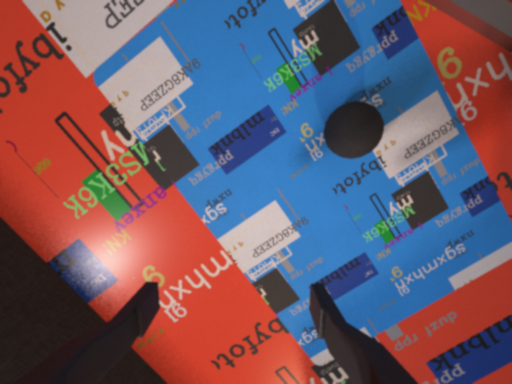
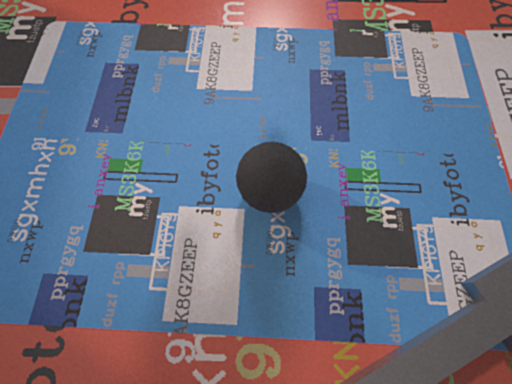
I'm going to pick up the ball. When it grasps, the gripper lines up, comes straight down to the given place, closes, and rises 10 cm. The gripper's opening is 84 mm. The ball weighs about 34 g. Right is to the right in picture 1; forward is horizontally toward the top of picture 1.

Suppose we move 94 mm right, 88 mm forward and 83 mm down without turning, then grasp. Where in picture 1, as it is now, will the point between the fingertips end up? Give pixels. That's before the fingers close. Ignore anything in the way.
(351, 140)

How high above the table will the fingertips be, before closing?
27 mm

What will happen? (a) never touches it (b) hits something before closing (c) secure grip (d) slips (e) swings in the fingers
c

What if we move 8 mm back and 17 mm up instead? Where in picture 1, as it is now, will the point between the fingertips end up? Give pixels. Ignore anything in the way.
(232, 332)

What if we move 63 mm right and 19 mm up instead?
(363, 321)

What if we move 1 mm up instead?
(234, 296)

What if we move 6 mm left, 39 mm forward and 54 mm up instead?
(195, 294)

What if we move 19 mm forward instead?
(234, 264)

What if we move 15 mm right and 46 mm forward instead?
(261, 216)
